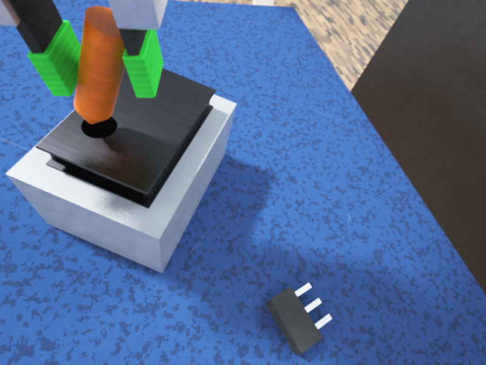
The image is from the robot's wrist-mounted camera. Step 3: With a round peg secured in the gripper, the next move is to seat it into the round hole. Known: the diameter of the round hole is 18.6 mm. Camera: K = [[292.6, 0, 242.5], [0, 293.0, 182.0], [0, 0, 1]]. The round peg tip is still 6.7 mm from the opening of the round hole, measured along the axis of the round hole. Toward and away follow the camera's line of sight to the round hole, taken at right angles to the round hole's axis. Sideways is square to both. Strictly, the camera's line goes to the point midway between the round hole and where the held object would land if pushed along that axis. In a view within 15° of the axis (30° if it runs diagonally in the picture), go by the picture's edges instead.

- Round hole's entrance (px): x=99, y=125
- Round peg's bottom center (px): x=91, y=120
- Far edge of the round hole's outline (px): x=95, y=114
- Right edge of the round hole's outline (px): x=116, y=122
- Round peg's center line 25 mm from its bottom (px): x=98, y=86
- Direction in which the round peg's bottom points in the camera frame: [-0.50, 0.49, 0.71]
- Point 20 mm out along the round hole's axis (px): x=91, y=98
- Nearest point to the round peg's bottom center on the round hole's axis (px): x=96, y=117
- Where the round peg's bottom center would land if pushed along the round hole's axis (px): x=94, y=129
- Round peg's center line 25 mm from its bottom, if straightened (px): x=79, y=82

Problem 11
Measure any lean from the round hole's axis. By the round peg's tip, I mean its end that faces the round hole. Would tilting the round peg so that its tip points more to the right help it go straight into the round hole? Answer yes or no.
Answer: yes
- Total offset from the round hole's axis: 3.7 mm
